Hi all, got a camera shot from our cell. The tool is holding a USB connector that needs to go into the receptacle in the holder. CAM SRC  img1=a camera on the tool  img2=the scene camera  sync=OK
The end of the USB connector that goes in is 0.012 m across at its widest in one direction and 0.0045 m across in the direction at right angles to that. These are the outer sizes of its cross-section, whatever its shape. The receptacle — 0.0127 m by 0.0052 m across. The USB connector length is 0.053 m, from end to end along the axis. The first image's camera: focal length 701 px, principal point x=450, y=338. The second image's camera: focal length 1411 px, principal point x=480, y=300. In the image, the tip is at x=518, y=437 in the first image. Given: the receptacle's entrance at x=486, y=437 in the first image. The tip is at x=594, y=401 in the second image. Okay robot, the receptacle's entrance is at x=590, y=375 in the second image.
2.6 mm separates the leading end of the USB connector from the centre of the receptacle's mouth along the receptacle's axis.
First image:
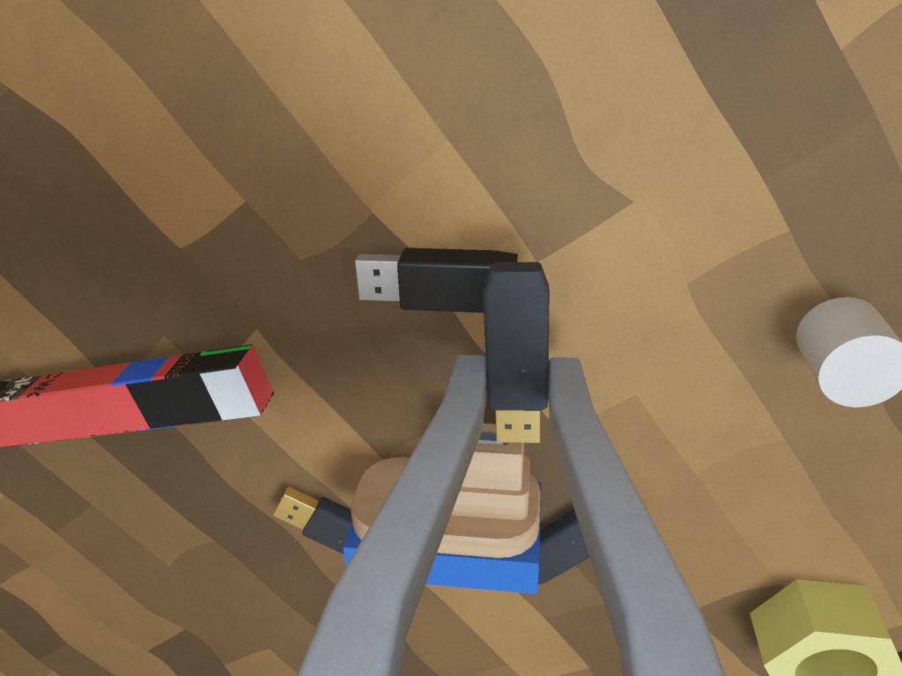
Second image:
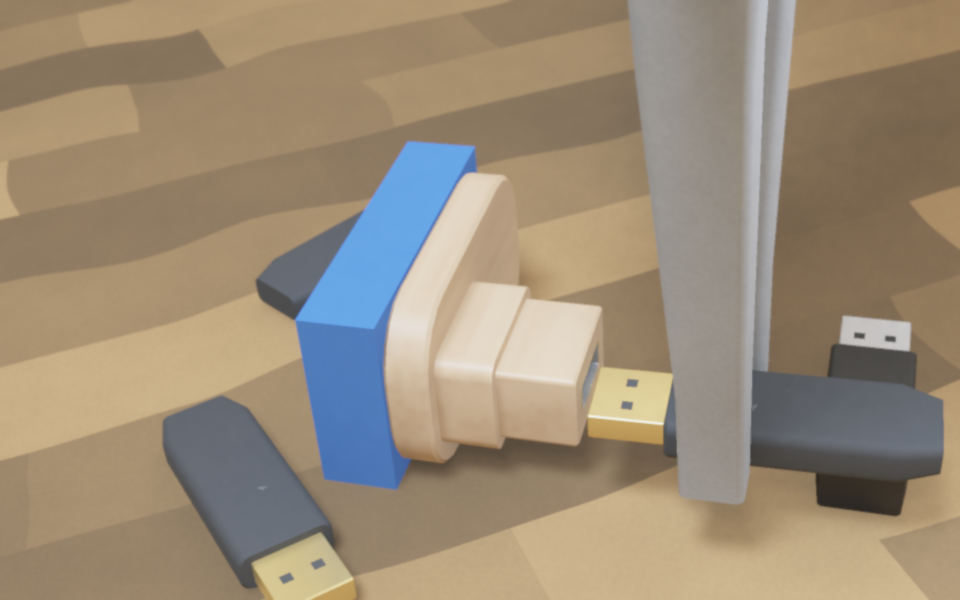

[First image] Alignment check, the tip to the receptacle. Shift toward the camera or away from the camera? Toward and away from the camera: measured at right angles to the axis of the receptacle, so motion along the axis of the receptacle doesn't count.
away
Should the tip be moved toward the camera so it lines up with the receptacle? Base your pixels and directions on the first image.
no
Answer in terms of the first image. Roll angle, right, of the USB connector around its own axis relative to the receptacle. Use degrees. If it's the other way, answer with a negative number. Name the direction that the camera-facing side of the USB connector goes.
2
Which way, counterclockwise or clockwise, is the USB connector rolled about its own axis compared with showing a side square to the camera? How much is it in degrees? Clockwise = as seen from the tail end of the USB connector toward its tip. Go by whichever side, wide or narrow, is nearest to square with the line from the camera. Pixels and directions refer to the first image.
clockwise, 1 degree
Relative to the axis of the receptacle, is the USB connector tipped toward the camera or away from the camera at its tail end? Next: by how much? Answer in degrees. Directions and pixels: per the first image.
0 degrees
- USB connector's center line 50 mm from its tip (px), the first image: x=515, y=276
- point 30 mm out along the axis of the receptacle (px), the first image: x=486, y=348
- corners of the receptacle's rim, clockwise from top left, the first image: x=465, y=430, x=509, y=433, x=508, y=445, x=463, y=442
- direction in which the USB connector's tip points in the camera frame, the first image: [0.06, 0.86, 0.51]
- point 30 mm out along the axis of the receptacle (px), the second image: x=775, y=397
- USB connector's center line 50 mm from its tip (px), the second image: x=923, y=434
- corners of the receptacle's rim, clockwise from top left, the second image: x=598, y=339, x=598, y=364, x=582, y=412, x=581, y=387
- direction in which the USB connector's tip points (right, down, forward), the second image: [-0.97, -0.08, 0.23]
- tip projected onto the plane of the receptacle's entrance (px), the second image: x=578, y=399
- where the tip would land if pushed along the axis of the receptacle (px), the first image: x=518, y=445
